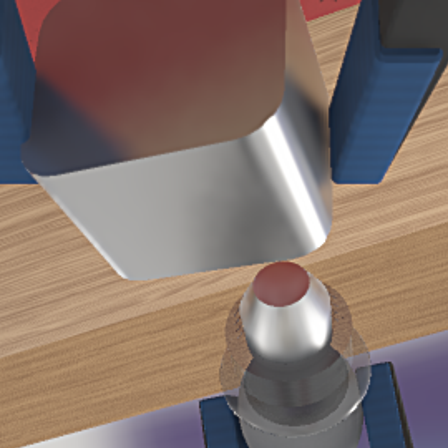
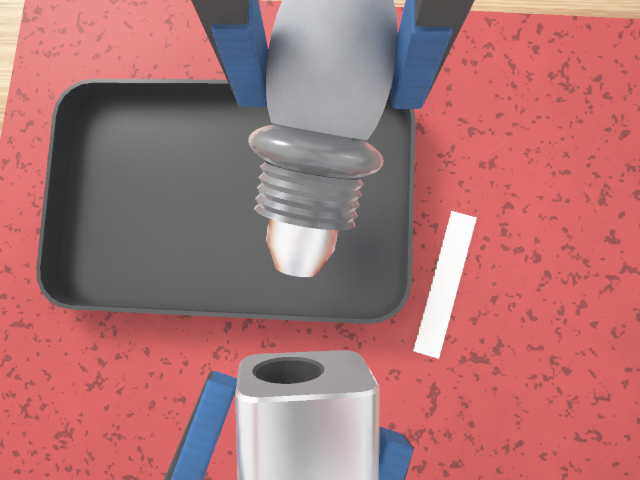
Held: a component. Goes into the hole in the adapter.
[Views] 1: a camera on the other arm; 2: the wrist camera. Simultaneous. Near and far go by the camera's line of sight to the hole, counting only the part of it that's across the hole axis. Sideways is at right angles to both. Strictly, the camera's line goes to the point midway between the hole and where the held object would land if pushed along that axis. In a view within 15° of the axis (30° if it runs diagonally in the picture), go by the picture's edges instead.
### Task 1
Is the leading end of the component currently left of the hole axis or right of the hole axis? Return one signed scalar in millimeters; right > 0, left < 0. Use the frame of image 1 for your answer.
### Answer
-3.6
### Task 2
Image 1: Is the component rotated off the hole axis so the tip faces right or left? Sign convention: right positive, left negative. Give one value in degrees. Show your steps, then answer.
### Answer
Tip at (281, 283)
50 mm back along its center line: (300, 411)
If it were straight, that would be at (335, 384)
The difference has a component of 42.8 px left
At about 4.21 px/mm, that's 42.8 / 4.21 = 10.2 mm
Its tail end leans asin(10.2 / 50) = 12° that way, so its tip points right
So: 12
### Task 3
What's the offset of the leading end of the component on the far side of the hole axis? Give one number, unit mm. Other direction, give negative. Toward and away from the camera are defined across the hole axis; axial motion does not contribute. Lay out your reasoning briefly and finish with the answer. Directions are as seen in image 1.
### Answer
Image 1: tip at (281, 283), hole at (247, 172)
Image 2: tip at (295, 269), hole at (288, 369)
Let g be the gap along the axis, d the offset away from image 1's camera, and s the offset to the right in image 1
s ≈ -3.6 mm
In image 1 it looks 20.9 mm out along the axis: 0.65 g - 0.76 d - 0.02 s = 20.9
In image 2 it looks 24.6 mm out along the axis: 0.93 g + 0.34 d + 0.13 s = 24.6
Solving: g = 28.2 mm, d = -3.3 mm
So: -3.3
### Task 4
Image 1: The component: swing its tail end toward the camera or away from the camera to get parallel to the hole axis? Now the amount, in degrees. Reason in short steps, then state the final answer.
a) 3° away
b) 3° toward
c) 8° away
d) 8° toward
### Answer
Tip at (281, 283)
50 mm back along its center line: (300, 411)
If it were straight, that would be at (335, 384)
The difference has a component of 11.1 px toward the camera
At about 3.8 px/mm, that's 11.1 / 3.8 = 2.9 mm
Its tail end leans asin(2.9 / 50) = 3° that way, so its tip points away from the camera
So: a
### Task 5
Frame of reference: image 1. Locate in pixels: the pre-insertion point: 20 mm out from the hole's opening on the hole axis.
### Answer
(280, 238)
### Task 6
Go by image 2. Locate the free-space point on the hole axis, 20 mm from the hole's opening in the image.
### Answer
(287, 297)
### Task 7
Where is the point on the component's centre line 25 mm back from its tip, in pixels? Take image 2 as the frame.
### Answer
(312, 173)
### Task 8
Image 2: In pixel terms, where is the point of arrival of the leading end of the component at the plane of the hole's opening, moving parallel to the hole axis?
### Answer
(296, 375)
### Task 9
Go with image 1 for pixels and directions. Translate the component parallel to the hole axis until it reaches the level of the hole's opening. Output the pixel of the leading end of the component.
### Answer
(234, 197)
